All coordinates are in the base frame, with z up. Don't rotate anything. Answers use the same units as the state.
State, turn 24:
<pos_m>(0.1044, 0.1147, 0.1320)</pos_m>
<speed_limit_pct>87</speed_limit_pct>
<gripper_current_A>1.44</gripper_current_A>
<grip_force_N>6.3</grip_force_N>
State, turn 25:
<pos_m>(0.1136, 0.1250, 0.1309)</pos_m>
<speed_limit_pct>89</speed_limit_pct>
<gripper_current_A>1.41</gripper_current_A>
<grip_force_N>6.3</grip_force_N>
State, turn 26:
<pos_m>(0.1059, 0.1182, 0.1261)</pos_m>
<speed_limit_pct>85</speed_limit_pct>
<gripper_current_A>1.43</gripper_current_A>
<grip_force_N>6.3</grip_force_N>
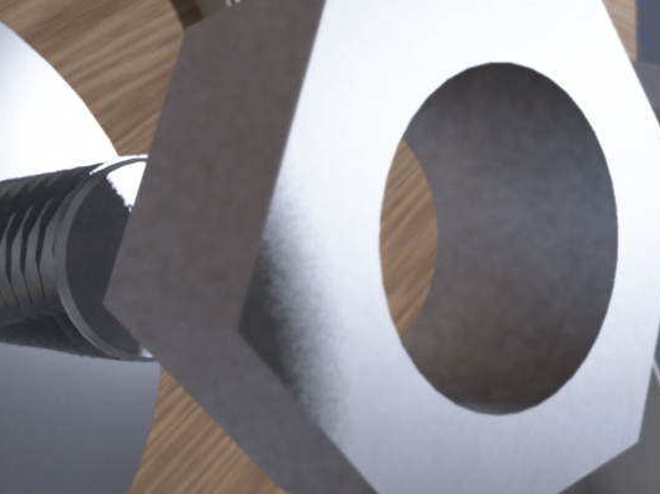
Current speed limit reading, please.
85%
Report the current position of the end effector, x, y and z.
(0.1059, 0.1182, 0.1261)
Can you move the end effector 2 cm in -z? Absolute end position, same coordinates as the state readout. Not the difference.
(0.1059, 0.1182, 0.1061)
